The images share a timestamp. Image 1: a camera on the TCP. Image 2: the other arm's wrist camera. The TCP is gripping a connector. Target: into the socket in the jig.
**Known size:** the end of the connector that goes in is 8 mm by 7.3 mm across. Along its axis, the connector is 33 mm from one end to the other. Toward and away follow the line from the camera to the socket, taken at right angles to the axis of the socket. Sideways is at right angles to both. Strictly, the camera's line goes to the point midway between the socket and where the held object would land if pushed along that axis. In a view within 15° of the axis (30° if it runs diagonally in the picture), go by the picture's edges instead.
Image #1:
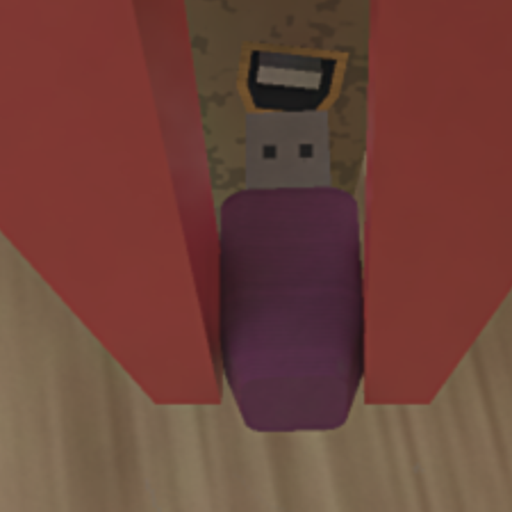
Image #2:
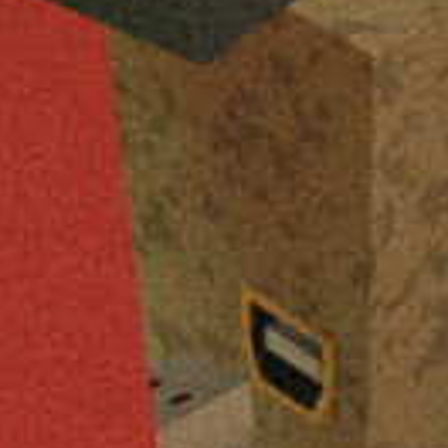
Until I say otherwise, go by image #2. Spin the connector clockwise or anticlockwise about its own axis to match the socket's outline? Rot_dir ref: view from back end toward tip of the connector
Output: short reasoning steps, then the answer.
Across its tip, its midline runs from [217, 362] to [225, 439]
Matched to the socket, that would run from [223, 365] to [220, 436]
So it's rolled about 10° anticlockwise
=> Clockwise
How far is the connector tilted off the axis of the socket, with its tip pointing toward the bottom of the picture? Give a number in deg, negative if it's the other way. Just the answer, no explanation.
2
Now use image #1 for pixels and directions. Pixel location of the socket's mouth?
[289, 83]
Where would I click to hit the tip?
[288, 138]
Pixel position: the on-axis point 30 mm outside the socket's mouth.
[291, 323]
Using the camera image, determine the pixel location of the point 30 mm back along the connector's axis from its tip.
[294, 377]
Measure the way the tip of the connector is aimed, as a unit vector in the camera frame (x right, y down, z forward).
[-0.04, -0.84, 0.54]
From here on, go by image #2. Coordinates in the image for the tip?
[221, 401]
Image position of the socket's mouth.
[286, 359]
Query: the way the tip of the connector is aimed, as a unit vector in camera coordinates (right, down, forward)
[0.68, -0.32, 0.66]
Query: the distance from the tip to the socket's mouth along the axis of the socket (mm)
7.2 mm
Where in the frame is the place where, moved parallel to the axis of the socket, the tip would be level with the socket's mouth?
[285, 360]
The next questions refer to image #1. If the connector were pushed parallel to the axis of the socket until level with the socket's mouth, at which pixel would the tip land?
[287, 84]
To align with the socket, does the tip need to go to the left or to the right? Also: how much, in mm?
Right, 0.2 mm
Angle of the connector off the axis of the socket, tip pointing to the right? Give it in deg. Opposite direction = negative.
-1
